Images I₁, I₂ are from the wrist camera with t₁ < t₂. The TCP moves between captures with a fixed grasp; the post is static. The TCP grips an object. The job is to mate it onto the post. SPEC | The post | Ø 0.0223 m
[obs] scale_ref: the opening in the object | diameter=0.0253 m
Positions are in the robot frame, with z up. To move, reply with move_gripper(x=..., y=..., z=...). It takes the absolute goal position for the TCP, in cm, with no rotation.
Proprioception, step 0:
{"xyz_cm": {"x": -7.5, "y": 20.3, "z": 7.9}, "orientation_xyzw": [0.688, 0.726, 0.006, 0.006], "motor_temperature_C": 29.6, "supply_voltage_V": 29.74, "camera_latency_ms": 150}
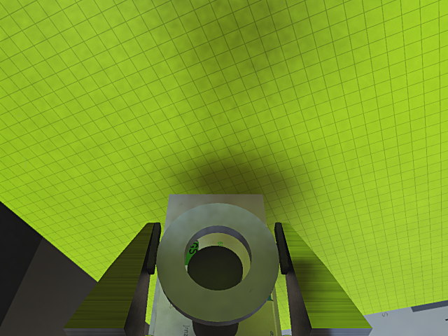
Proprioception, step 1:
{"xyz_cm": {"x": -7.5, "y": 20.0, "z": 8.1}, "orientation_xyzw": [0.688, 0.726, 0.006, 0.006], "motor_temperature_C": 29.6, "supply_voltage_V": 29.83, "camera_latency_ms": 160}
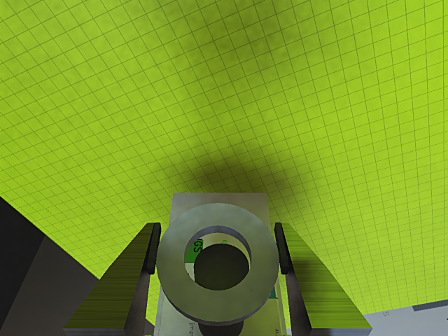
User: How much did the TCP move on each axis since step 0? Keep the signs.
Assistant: {"x": 0.0, "y": -0.3, "z": 0.2}
